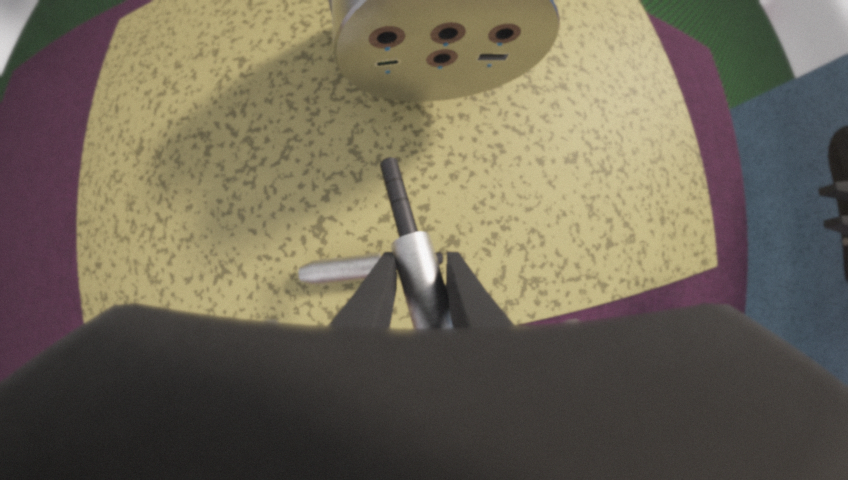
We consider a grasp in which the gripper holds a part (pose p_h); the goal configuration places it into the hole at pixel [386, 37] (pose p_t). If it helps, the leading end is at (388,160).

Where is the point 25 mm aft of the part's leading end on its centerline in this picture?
(406,225)
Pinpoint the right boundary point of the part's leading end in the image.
(394,159)
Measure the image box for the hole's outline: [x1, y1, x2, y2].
[376, 31, 397, 43]
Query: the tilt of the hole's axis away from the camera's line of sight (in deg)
50
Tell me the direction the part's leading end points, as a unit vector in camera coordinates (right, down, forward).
[-0.27, -0.91, 0.31]
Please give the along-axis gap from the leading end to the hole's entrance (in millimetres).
39.9
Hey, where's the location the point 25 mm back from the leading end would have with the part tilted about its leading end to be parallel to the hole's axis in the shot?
(398,232)
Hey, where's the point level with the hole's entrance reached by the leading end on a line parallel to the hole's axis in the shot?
(375,66)
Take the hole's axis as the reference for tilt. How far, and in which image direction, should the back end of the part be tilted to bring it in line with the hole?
7° to the left
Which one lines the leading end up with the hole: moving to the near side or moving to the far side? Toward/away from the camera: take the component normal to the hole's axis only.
near side
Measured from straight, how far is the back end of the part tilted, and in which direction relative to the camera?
15°, toward the camera
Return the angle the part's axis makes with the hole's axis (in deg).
16
